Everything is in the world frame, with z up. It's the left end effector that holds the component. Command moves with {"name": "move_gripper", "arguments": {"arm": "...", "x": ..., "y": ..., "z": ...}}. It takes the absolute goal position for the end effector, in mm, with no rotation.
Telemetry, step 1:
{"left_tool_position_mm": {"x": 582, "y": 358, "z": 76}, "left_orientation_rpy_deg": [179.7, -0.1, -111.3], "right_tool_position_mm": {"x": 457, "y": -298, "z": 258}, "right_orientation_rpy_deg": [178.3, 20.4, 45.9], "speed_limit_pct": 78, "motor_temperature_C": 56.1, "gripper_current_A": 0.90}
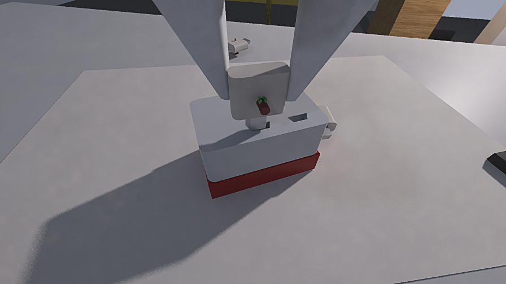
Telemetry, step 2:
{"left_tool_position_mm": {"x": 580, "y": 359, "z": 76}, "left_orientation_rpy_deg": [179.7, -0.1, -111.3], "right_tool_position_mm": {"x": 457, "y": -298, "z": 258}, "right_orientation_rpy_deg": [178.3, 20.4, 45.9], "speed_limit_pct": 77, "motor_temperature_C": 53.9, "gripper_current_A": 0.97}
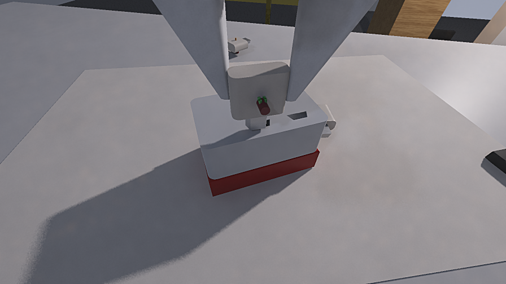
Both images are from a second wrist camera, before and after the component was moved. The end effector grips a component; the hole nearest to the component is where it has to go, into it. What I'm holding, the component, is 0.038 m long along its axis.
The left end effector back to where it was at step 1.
{"name": "move_gripper", "arguments": {"arm": "left", "x": 582, "y": 358, "z": 76}}
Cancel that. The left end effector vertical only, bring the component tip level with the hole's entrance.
{"name": "move_gripper", "arguments": {"arm": "left", "x": 580, "y": 359, "z": 74}}
